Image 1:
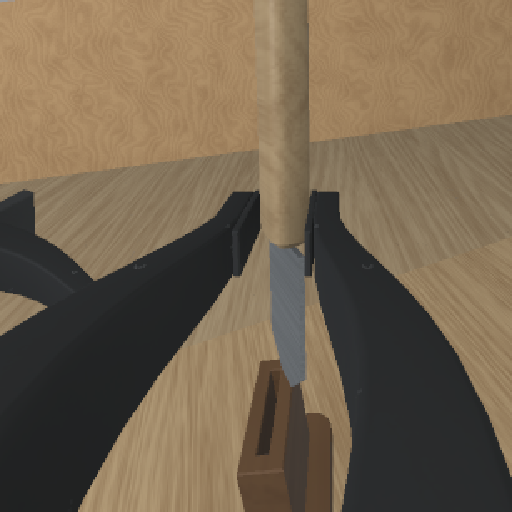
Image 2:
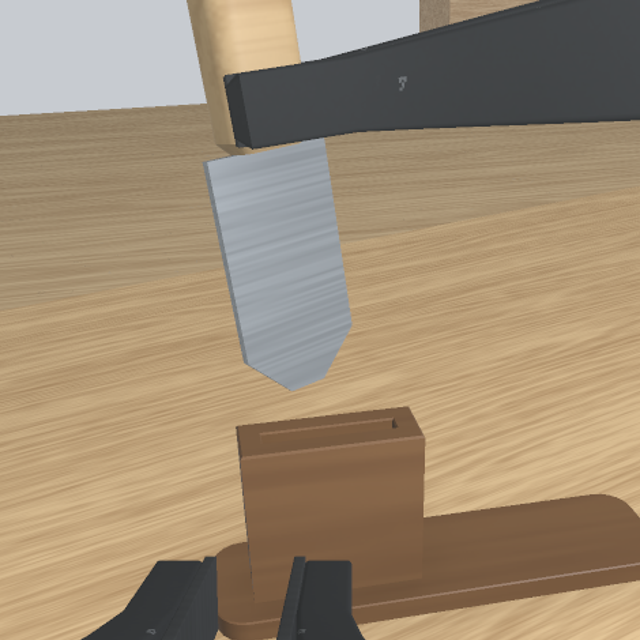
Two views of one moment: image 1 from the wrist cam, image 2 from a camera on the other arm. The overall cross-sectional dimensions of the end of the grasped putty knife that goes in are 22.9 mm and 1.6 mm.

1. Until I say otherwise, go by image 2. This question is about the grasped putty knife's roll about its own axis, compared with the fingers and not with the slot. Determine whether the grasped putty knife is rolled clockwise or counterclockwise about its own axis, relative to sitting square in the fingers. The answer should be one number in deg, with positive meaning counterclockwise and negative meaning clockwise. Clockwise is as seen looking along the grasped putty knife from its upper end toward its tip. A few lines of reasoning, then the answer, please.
Across its tip, its midline runs from (291, 390) to (322, 377)
Square in the fingers, that would run from (288, 388) to (326, 380)
So it's rolled about 28° counterclockwise
Answer: +28
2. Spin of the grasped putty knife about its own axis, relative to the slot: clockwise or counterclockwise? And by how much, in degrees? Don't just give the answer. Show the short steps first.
Across its tip, its midline runs from (291, 390) to (322, 377)
Matched to the slot, that would run from (288, 388) to (326, 380)
So it's rolled about 28° counterclockwise
Answer: 28 deg counterclockwise
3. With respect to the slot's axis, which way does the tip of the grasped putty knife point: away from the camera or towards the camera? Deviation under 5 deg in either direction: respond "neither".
Towards
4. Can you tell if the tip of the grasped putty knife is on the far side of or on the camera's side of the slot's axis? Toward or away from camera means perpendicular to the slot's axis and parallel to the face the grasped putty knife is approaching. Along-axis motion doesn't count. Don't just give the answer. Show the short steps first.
Image 2: tip at (307, 384), slot at (328, 430)
Image 1: tip at (287, 377), slot at (270, 407)
Let g be the gap along the axis, d the offset away from image 2's camera, and s the offset to the right in image 2
s ≈ -3.6 mm
In image 2 it looks 8.6 mm out along the axis: 0.86 g + 0.51 d + 0.01 s = 8.6
In image 1 it looks 6.4 mm across the axis (right is positive): 0.89 d - 0.45 s = 6.4
Solving: g = 6.9 mm, d = 5.4 mm
Answer: Far side
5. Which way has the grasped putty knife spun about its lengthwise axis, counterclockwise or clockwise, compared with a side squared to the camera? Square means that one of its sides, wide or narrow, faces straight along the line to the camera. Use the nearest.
Counterclockwise
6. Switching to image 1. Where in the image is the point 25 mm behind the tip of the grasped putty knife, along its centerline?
(286, 296)
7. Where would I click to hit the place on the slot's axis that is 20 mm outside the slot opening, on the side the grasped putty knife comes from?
(258, 349)
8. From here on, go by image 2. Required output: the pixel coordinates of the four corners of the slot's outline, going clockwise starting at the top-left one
(260, 433), (392, 418), (396, 427), (262, 442)
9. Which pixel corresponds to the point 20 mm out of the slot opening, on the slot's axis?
(324, 329)
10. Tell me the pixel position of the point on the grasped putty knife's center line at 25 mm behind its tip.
(283, 250)
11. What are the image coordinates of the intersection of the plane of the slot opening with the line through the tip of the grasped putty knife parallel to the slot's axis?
(308, 416)
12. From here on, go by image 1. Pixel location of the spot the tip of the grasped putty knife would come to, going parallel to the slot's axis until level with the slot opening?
(291, 396)
